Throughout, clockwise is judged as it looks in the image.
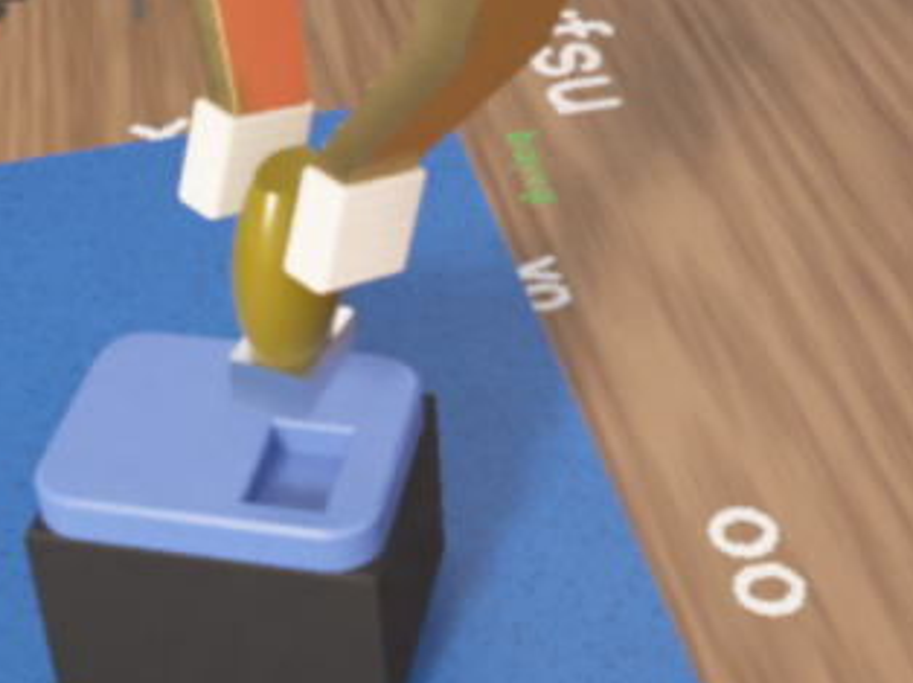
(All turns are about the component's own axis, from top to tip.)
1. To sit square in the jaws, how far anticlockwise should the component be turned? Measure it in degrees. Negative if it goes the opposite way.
-23
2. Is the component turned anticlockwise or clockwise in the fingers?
Anticlockwise
